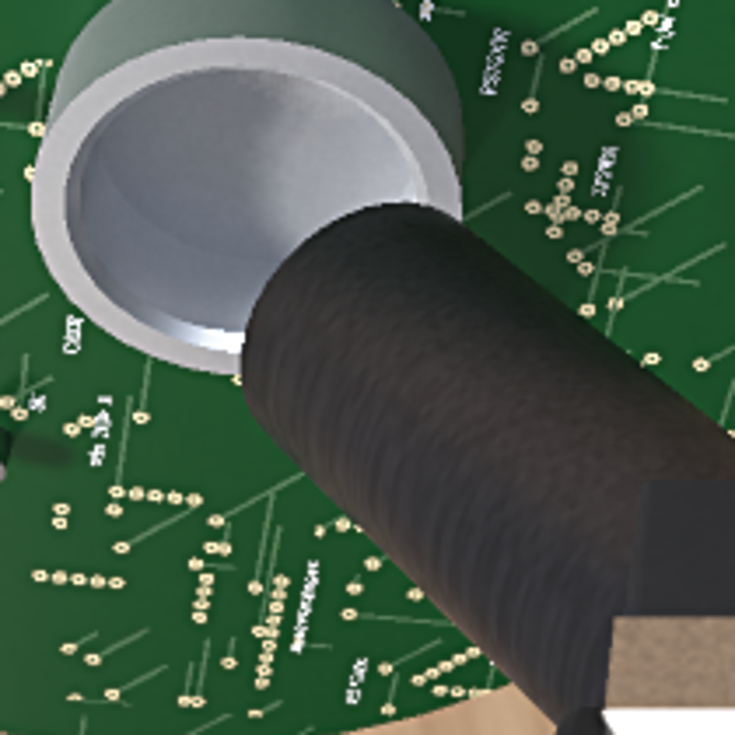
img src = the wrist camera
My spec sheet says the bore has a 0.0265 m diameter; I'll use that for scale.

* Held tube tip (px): (369, 331)
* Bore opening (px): (249, 214)
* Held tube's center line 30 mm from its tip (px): (588, 526)
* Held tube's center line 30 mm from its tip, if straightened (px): (351, 625)
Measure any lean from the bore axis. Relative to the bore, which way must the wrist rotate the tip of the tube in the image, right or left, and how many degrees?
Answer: Right, 30 degrees
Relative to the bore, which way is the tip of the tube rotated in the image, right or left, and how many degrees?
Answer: Left, 30 degrees
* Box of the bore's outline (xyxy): [78, 77, 416, 342]
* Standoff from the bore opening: 14.1 mm
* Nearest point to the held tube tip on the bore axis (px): (234, 327)
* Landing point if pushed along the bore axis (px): (376, 218)
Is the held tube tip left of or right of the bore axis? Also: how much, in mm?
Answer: Right, 10.0 mm
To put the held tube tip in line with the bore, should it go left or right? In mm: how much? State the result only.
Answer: Left, 10.0 mm
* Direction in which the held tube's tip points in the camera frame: [-0.62, -0.35, 0.70]
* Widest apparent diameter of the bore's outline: 338 px
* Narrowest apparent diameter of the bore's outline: 263 px
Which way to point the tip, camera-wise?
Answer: Toward the camera.
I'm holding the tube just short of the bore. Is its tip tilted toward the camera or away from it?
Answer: Away from the camera.
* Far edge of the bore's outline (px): (239, 341)
